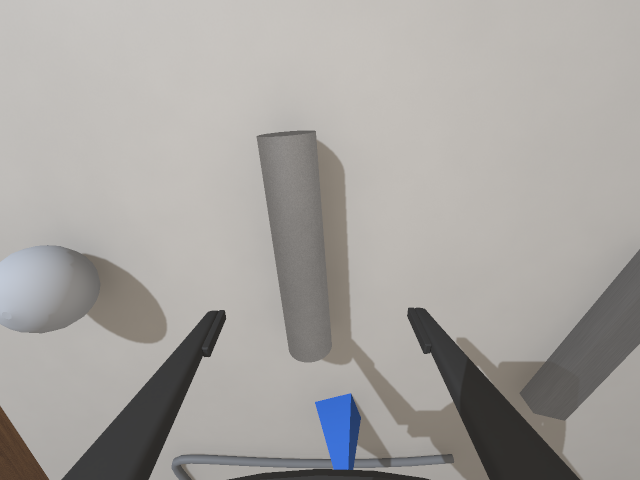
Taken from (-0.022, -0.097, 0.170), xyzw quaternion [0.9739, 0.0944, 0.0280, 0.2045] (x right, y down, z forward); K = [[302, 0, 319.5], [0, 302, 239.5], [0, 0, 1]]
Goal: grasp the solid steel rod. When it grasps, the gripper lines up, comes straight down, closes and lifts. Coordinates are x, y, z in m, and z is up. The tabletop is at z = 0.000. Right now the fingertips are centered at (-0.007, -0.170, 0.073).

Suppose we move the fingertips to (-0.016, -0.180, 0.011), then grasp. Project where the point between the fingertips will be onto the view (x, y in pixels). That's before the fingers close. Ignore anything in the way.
(298, 258)

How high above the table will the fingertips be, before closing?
0.011 m

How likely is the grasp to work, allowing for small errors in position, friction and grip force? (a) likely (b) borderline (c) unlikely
a

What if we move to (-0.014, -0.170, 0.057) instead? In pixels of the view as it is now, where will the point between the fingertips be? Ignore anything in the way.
(300, 287)
